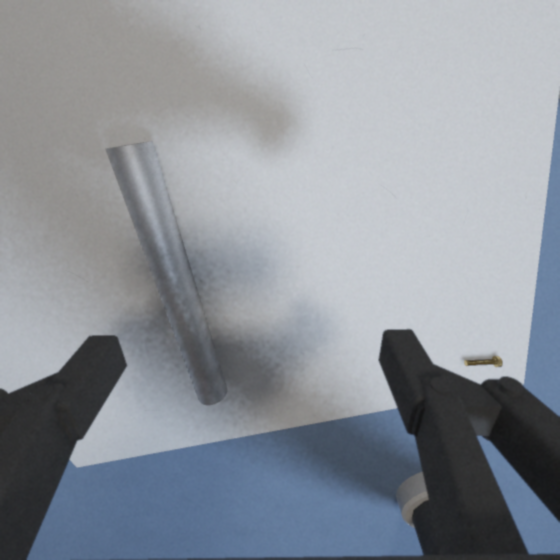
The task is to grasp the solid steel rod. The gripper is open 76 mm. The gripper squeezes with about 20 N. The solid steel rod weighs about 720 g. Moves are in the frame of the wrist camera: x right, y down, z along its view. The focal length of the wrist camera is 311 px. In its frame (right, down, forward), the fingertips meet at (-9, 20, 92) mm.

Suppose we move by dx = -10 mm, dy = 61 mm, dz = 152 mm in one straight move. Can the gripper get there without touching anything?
No

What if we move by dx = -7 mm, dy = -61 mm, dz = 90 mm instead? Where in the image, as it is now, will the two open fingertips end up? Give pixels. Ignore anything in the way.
(188, 211) and (318, 208)

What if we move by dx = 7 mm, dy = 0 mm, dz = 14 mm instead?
(162, 341) and (385, 337)

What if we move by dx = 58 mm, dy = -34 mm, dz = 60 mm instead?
(303, 253) and (459, 249)

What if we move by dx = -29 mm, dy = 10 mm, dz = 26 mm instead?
(81, 362) and (281, 358)
